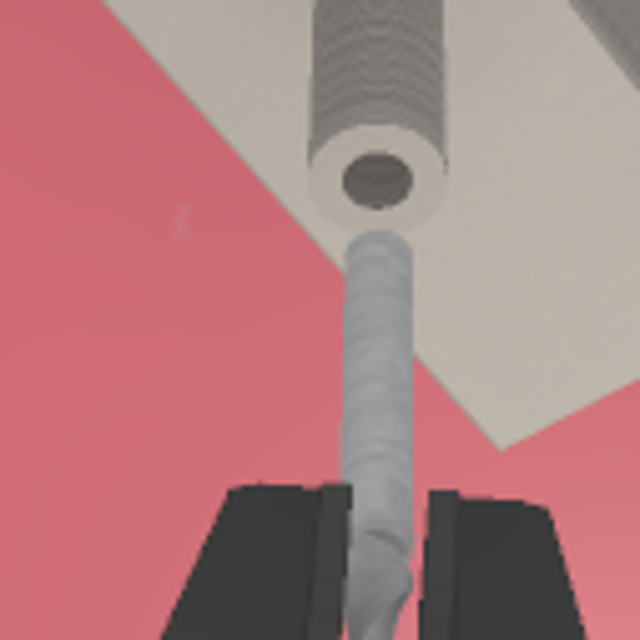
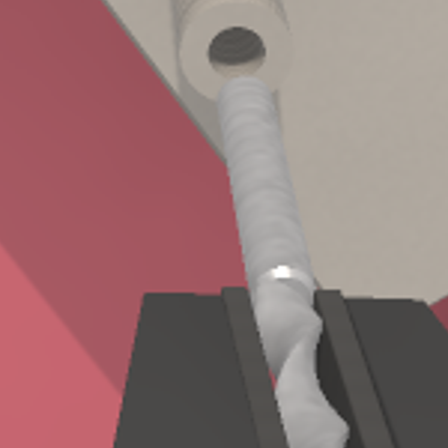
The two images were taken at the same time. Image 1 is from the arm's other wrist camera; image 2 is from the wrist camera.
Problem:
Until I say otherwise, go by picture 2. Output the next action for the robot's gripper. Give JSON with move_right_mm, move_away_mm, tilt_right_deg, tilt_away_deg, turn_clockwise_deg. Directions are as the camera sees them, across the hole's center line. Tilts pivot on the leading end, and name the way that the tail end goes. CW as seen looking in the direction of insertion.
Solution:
{"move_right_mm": 0.1, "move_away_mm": 0.0, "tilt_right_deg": 0, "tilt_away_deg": 0, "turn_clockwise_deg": 0}
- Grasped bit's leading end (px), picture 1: (378, 252)
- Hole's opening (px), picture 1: (377, 180)
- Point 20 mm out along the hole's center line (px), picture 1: (375, 427)
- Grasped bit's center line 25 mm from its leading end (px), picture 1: (376, 591)
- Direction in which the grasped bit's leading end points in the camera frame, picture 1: [-0.06, -0.52, 0.85]
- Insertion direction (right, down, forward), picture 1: [-0.06, -0.52, 0.85]
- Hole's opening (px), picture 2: (236, 53)
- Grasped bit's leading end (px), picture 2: (244, 98)
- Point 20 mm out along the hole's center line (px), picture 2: (268, 211)
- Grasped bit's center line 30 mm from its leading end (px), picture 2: (302, 387)
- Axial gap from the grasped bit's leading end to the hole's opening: 6.3 mm
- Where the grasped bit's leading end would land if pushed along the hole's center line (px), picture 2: (235, 53)
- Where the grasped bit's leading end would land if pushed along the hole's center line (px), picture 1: (379, 180)
